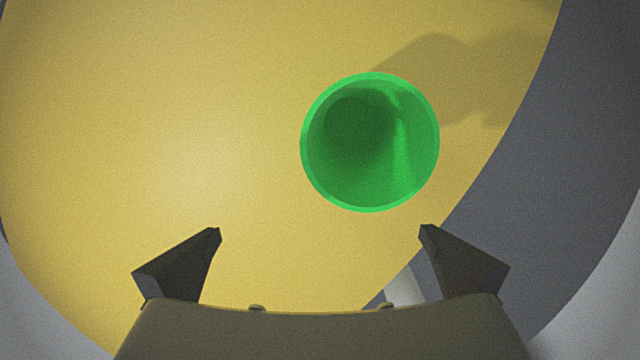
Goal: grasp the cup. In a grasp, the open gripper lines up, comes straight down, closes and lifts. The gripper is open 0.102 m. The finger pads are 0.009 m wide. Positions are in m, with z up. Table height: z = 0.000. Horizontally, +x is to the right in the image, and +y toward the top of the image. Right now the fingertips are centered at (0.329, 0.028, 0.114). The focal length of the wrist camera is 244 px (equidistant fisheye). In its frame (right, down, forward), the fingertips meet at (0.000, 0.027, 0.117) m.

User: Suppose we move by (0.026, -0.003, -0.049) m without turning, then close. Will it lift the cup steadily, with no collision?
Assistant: No.
